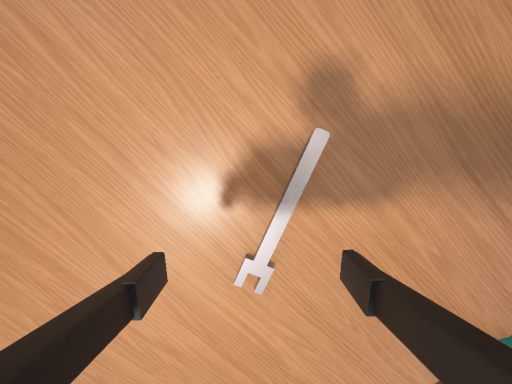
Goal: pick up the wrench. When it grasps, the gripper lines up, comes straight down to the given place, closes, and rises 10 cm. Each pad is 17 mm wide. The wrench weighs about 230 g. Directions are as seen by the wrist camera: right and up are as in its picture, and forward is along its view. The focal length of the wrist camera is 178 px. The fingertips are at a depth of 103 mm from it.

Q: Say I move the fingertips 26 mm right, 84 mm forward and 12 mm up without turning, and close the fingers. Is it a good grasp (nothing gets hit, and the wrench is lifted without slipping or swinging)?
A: Yes.
